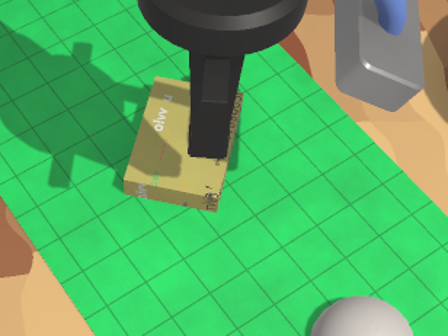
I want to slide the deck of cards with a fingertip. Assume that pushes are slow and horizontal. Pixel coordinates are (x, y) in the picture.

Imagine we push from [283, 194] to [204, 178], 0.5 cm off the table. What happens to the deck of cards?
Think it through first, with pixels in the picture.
In the picture, it goes mostly left.
The center of mass is at [185, 142].
The push's line passes below the center of mass.
Pushing left, below the center of mass, turns it clockwise.
Answer: It slides, and turns clockwise by about 20° (seen from above).
